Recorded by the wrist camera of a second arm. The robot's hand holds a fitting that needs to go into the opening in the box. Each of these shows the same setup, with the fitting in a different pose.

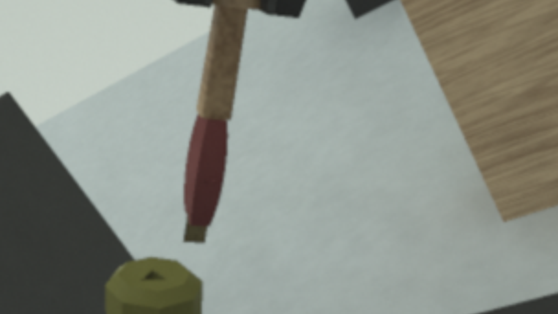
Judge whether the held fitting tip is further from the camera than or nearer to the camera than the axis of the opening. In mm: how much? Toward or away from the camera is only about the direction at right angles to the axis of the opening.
1.3 mm nearer
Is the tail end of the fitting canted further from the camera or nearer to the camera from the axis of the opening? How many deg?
2° further
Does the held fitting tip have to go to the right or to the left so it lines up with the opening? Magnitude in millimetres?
7.7 mm left
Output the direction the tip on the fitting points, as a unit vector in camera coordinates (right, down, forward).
[-0.12, 0.92, 0.38]

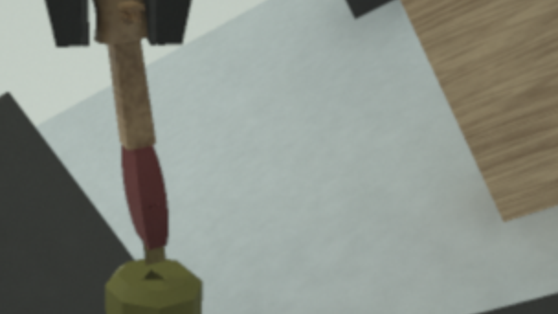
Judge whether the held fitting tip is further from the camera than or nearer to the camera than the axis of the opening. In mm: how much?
0.1 mm nearer
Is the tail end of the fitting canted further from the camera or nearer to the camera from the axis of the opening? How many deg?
1° nearer
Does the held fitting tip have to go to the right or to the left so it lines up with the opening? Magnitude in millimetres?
0.0 mm
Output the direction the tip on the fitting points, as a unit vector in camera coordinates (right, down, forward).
[0.13, 0.89, 0.43]

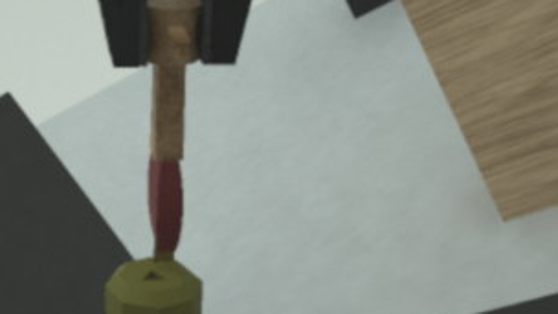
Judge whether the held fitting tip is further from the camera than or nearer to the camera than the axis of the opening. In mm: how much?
5.6 mm further
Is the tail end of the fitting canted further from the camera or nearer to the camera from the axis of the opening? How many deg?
10° nearer
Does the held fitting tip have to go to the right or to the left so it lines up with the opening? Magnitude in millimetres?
1.8 mm left
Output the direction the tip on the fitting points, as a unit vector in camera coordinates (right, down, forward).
[-0.01, 0.82, 0.58]

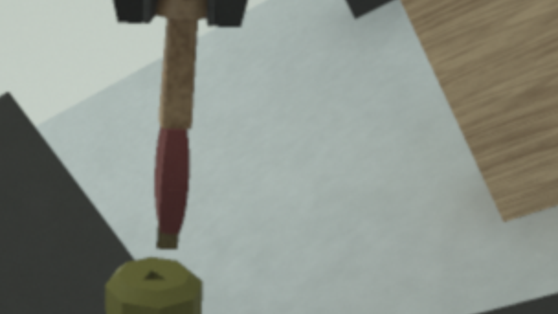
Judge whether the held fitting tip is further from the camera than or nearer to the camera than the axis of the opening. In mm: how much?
0.4 mm nearer
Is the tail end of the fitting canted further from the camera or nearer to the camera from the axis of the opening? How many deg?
0°
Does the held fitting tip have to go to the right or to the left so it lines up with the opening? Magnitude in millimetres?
2.5 mm left
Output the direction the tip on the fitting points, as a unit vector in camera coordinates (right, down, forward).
[-0.05, 0.91, 0.41]
